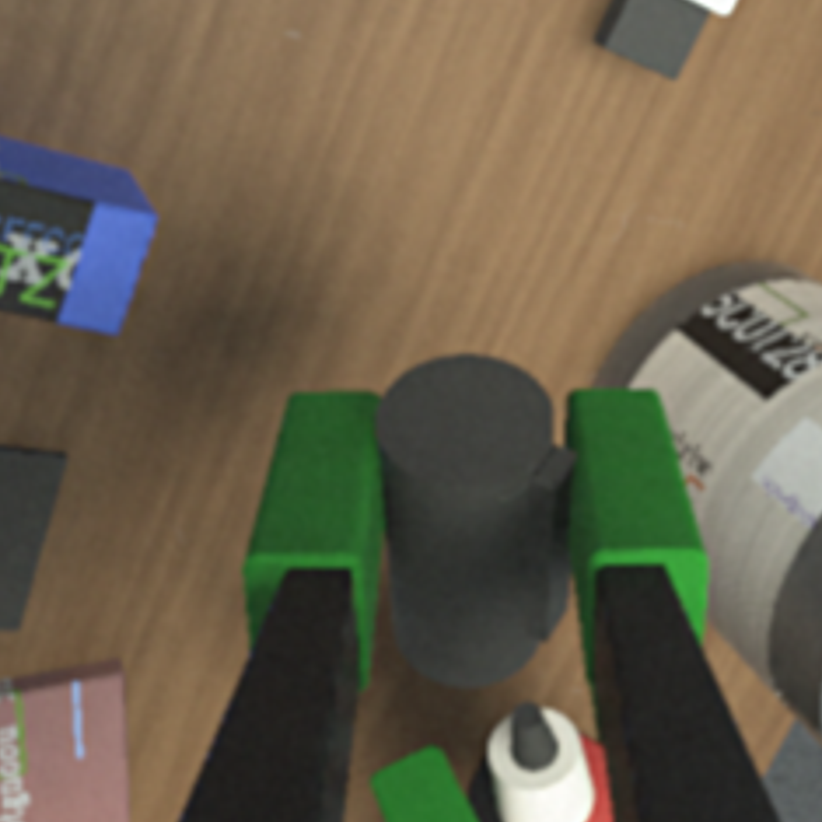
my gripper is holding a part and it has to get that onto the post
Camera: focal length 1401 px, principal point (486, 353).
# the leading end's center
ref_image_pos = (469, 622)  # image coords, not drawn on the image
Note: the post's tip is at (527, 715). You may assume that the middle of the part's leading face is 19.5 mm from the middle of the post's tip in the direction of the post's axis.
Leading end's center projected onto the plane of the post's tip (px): (492, 716)

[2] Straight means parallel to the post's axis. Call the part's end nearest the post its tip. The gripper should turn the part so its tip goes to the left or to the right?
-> So the tip goes to the right.

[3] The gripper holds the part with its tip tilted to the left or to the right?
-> The tip is tilted to the left.

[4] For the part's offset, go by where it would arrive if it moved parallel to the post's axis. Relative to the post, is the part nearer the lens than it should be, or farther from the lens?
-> Farther

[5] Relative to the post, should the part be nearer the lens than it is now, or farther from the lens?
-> Nearer
